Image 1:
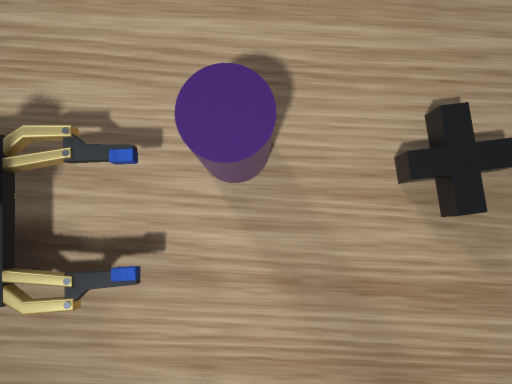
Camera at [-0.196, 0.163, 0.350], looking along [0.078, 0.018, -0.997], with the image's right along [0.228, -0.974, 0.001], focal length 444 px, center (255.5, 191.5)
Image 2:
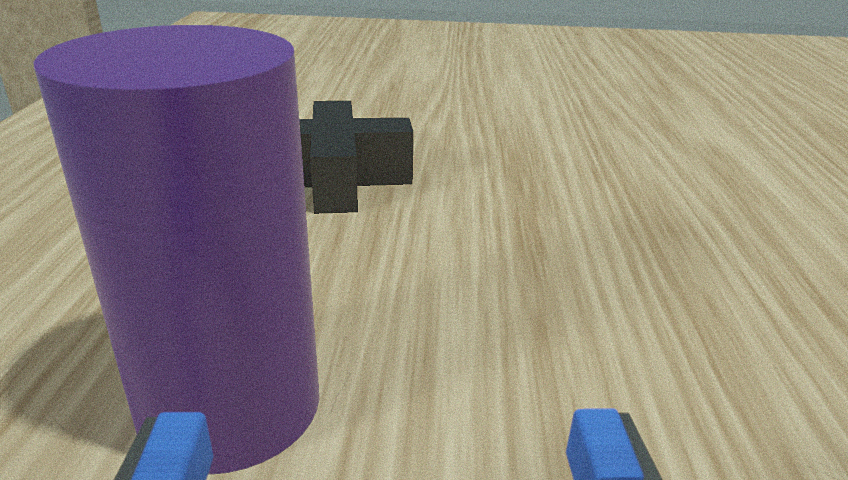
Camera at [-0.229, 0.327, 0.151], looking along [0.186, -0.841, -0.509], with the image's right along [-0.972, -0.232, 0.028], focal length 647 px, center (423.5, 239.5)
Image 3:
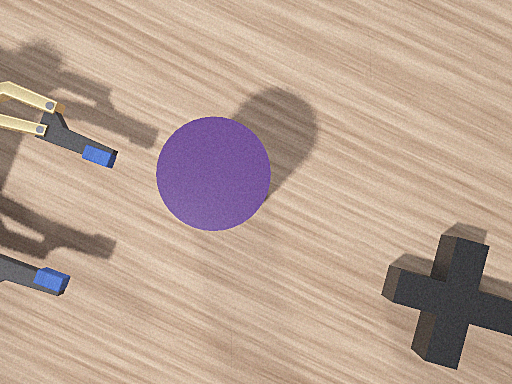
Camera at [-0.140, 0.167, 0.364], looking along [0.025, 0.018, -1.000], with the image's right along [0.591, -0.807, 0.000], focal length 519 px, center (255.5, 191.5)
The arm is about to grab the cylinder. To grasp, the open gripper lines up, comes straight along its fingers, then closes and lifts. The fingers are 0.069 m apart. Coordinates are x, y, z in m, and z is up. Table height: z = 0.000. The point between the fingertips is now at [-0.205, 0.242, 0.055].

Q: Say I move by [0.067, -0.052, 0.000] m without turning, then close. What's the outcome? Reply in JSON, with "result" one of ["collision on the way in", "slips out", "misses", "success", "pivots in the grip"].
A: {"result": "success"}
